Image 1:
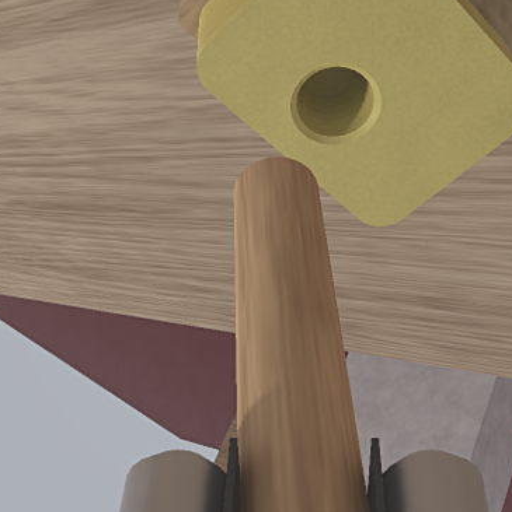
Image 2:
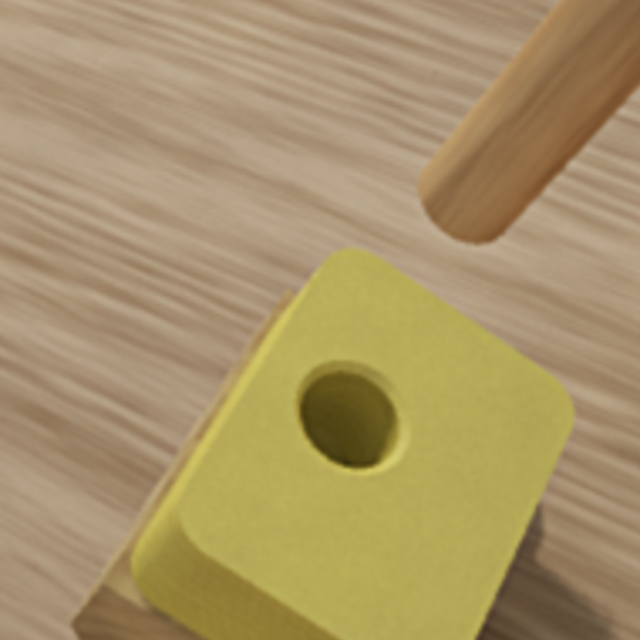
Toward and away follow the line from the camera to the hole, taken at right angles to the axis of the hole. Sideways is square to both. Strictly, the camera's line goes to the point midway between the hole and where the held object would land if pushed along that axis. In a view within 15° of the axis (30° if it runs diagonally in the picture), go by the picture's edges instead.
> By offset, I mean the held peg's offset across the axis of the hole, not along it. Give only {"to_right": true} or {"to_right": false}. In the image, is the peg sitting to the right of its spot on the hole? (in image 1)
{"to_right": false}
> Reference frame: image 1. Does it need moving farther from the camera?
Yes.
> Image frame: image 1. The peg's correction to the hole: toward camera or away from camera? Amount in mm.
Away from camera, 6.9 mm.
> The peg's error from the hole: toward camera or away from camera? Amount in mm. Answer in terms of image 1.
Toward camera, 6.9 mm.
